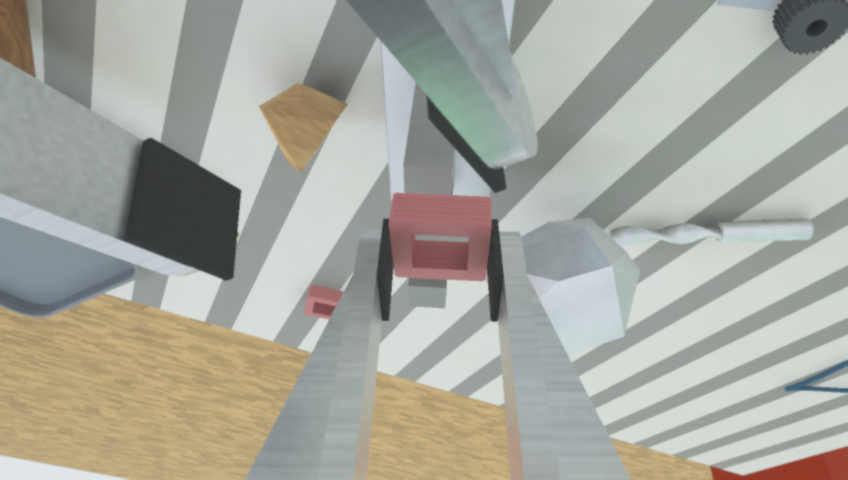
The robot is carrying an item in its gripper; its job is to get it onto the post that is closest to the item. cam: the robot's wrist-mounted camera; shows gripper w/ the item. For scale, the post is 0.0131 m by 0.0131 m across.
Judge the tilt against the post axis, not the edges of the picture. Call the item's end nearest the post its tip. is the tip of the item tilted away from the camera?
no

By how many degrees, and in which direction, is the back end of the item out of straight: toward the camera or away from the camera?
2°, away from the camera

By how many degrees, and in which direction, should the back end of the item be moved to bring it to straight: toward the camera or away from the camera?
2°, toward the camera

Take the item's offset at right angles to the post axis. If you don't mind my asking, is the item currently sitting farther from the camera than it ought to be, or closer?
closer

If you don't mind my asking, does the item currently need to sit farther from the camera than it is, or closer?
farther

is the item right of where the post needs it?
yes

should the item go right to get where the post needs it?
no
